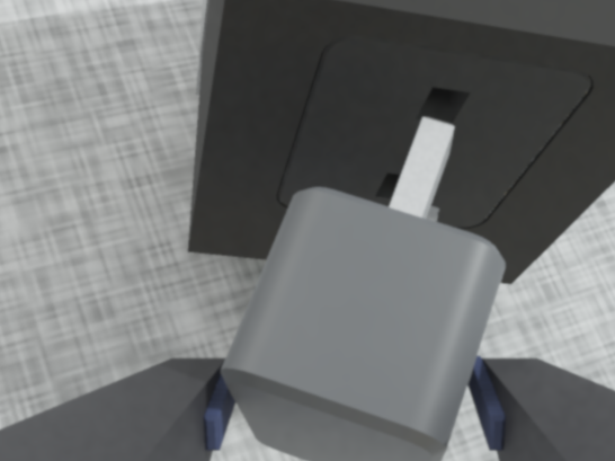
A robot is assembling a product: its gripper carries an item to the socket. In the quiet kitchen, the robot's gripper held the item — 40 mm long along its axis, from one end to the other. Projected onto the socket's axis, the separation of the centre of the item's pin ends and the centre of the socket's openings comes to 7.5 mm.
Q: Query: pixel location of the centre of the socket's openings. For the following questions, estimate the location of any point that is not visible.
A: (417, 149)

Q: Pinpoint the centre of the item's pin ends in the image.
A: (431, 175)

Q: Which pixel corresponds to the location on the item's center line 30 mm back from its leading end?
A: (358, 375)

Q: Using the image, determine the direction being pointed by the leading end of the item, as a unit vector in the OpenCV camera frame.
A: [0.33, -0.89, 0.30]

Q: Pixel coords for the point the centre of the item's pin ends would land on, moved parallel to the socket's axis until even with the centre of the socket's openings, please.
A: (429, 128)

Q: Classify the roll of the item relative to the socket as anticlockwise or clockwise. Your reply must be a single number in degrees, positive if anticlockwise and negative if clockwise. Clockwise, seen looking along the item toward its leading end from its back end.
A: 13

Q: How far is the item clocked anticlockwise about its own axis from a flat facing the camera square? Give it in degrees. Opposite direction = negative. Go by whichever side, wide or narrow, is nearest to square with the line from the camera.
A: 5

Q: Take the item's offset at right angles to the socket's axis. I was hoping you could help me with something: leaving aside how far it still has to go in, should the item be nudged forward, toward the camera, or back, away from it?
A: back

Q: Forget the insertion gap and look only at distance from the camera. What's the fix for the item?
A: Move it away from the camera.

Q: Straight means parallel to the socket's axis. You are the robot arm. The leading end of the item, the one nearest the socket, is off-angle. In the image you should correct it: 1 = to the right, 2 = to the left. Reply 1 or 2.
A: 2

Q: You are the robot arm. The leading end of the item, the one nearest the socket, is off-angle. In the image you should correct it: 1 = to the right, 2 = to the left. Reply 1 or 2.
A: 2

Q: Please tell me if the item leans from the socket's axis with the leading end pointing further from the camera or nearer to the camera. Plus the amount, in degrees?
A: 0°

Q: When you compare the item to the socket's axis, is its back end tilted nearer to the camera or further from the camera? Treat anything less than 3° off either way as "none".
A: none
